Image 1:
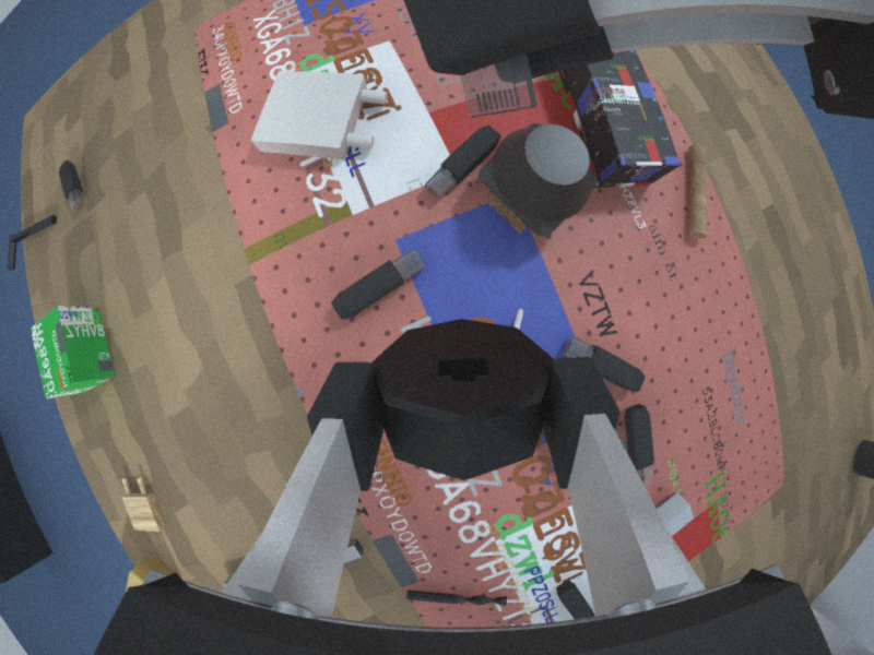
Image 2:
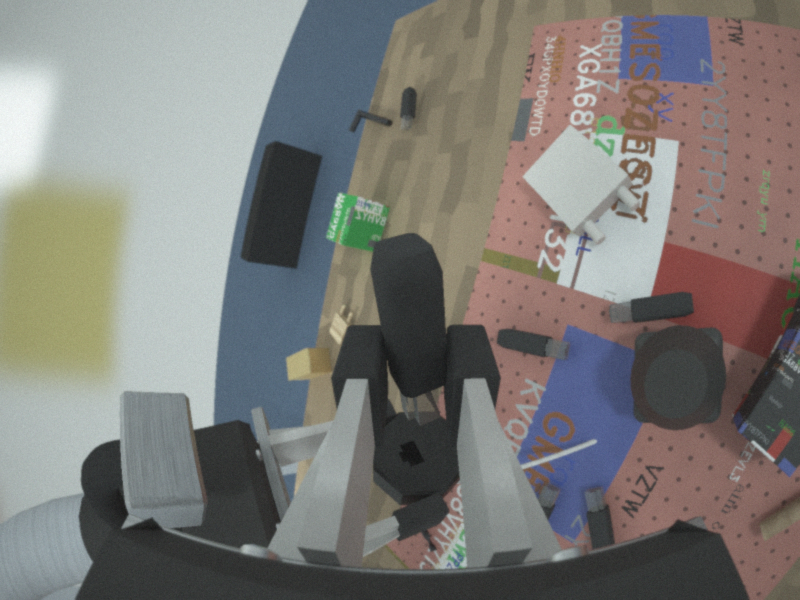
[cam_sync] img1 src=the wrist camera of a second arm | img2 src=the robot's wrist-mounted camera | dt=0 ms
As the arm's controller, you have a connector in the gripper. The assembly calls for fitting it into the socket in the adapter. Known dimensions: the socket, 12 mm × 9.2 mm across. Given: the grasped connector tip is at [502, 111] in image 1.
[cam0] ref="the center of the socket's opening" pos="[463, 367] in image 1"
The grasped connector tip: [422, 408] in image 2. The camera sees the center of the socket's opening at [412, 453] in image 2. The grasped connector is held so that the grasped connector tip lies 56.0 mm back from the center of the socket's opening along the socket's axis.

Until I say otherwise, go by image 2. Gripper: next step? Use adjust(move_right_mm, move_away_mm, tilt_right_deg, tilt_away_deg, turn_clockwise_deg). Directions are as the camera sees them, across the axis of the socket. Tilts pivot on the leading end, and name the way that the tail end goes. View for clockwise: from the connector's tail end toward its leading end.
adjust(-0.1, 10.1, 11, -5, -2)
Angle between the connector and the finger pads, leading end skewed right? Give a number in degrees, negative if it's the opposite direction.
+5
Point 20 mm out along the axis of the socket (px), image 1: [461, 288]
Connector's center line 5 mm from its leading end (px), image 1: [496, 84]
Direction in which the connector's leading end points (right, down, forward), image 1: [0.23, 0.82, 0.53]
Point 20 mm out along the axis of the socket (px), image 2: [416, 433]
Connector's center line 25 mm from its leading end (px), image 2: [415, 350]
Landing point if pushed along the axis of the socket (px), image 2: [408, 473]
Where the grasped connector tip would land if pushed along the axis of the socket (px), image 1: [500, 380]
